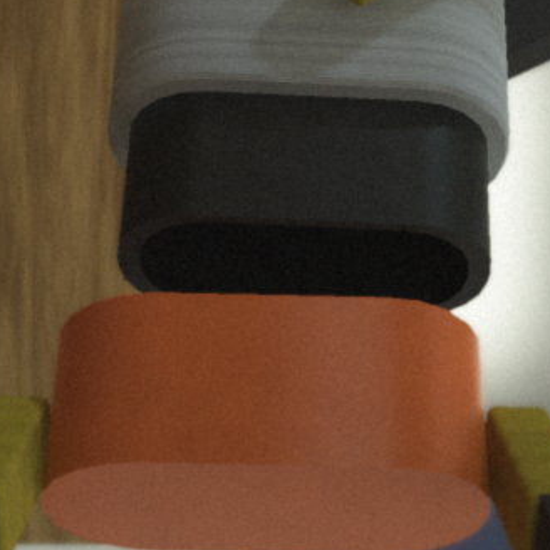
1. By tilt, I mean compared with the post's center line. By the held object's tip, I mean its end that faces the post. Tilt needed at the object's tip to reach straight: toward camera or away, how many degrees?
Toward, 2°
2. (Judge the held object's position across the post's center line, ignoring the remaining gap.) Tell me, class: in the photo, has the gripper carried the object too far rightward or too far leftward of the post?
It has carried it too far leftward.
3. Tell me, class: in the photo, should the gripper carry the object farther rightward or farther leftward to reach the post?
It should carry it farther rightward.
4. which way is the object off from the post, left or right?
left
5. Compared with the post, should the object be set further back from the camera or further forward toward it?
Further forward
